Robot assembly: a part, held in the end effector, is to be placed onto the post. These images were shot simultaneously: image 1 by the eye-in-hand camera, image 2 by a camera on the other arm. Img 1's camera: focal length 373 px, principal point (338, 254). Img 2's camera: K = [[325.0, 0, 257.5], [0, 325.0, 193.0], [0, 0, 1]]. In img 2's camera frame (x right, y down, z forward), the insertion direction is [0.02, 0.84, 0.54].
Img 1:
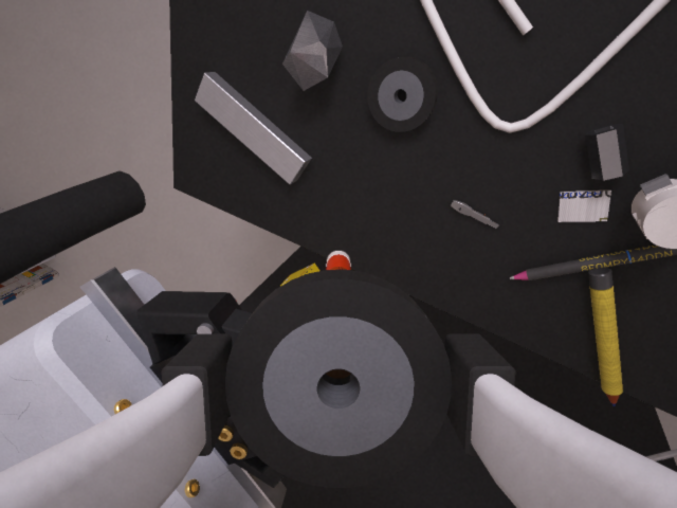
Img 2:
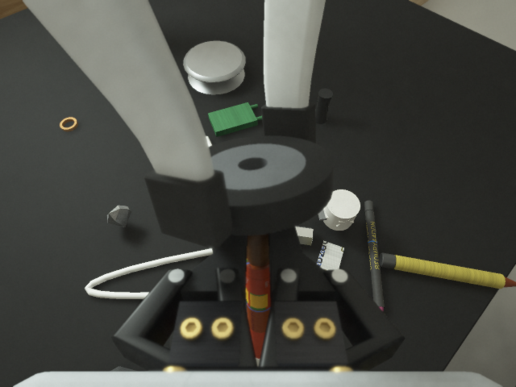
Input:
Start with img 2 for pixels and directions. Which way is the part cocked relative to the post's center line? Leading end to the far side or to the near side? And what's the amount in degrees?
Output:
near side, 3°
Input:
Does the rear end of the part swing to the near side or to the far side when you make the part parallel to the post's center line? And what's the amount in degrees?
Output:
near side, 3°
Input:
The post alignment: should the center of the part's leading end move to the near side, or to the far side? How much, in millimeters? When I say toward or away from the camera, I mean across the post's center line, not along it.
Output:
0 mm
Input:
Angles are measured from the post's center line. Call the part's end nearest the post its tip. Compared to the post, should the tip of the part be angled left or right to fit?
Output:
Left.
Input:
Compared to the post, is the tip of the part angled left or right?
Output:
Right.
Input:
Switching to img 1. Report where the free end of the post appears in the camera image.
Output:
(338, 363)
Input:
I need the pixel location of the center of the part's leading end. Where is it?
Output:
(338, 367)
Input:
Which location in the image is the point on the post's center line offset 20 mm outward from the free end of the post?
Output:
(338, 412)
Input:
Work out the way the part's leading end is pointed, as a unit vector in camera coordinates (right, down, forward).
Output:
[0.00, -0.17, 0.98]
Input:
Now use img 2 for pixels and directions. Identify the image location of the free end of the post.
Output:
(257, 197)
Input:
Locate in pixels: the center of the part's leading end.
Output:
(255, 190)
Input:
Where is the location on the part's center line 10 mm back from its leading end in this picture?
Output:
(253, 165)
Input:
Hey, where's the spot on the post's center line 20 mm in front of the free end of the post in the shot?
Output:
(255, 146)
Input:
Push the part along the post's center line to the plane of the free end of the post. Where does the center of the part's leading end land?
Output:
(256, 197)
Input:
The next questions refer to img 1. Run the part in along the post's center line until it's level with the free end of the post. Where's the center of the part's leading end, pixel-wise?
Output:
(338, 362)
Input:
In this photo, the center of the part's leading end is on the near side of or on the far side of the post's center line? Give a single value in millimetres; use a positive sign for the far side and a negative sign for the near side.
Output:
0
